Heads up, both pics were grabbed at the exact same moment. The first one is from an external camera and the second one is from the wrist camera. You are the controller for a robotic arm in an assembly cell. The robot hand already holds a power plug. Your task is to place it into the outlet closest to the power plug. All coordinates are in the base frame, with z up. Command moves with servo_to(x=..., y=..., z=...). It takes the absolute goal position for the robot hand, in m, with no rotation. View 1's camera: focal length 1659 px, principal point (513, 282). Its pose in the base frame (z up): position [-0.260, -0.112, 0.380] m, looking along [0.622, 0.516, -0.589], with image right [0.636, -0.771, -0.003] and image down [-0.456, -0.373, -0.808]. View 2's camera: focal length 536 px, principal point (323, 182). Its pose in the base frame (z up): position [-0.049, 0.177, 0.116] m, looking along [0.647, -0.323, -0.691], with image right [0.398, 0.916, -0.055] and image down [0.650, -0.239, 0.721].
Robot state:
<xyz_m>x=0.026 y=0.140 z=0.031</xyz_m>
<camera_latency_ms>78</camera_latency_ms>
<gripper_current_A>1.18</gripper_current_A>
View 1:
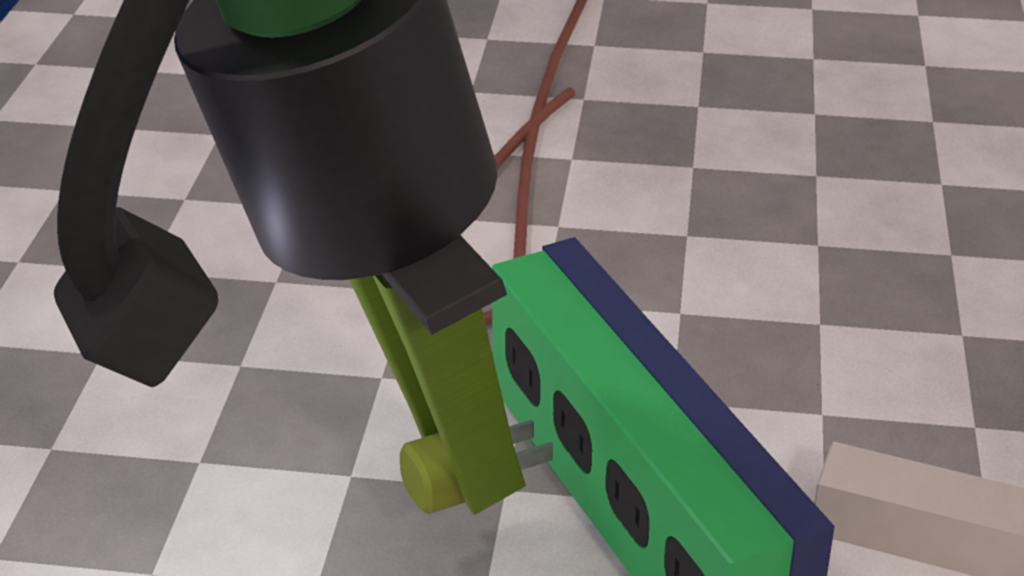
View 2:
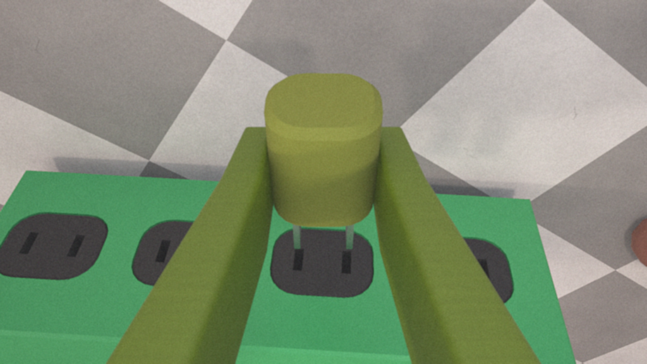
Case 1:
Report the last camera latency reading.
78 ms
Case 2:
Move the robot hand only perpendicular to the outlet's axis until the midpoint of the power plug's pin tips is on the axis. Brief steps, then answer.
Now at x=0.026 y=0.140 z=0.031
Move by x=0.000 y=0.000 z=-0.001
x: 0.026 + 0.000 = 0.026
y: 0.140 + 0.000 = 0.140
z: 0.031 - 0.001 = 0.030
So: servo_to(x=0.026, y=0.140, z=0.030)
